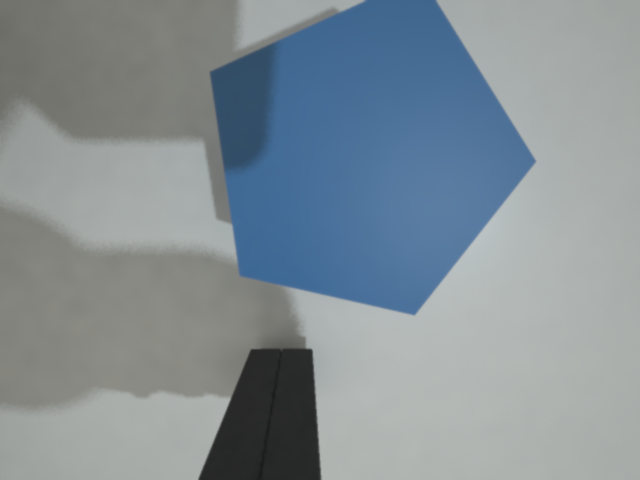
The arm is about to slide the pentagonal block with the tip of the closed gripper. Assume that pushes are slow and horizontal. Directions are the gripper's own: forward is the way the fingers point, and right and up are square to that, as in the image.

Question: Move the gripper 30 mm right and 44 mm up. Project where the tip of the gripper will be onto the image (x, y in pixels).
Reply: (393, 238)

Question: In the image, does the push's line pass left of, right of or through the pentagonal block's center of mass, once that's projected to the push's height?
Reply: Right of it

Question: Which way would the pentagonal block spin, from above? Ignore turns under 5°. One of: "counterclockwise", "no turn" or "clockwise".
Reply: counterclockwise
